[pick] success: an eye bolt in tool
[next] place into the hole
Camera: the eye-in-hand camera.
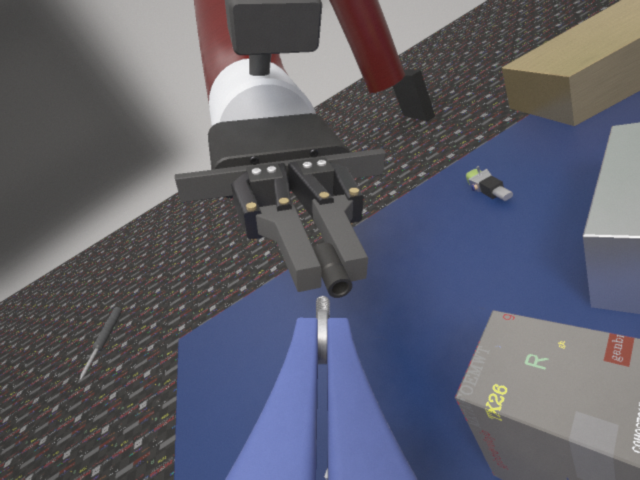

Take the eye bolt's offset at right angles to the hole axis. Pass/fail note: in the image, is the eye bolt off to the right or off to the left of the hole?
Off to the left
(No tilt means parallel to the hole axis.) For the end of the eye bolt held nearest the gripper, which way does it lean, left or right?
left
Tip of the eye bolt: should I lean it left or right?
Left.
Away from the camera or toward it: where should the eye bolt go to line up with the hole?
Toward it
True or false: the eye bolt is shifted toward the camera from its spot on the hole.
False
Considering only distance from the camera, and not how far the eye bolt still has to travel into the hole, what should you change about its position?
Move it closer to the camera
